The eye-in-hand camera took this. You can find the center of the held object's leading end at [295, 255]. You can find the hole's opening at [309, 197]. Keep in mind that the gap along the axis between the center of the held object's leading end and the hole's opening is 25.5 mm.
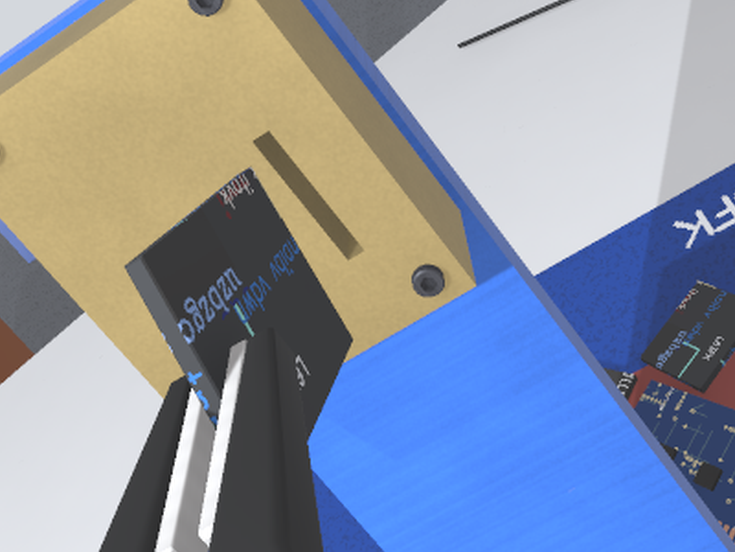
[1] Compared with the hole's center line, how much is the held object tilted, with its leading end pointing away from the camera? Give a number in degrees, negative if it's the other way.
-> 14
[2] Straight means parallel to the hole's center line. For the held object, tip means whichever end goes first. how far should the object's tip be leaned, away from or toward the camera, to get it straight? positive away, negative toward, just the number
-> -14°
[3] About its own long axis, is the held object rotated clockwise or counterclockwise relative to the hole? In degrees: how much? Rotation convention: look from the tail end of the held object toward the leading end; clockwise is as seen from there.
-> clockwise, 1 deg
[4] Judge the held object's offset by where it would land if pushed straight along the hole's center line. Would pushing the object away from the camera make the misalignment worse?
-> No
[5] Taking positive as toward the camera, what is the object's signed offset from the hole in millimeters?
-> +7.5 mm
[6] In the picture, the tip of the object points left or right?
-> right
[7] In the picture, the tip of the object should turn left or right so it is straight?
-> left
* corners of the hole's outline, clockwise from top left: [252, 141], [268, 130], [364, 250], [348, 260]
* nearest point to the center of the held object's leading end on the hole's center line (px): [301, 307]
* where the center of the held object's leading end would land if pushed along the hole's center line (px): [304, 152]
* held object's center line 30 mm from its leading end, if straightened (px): [276, 456]
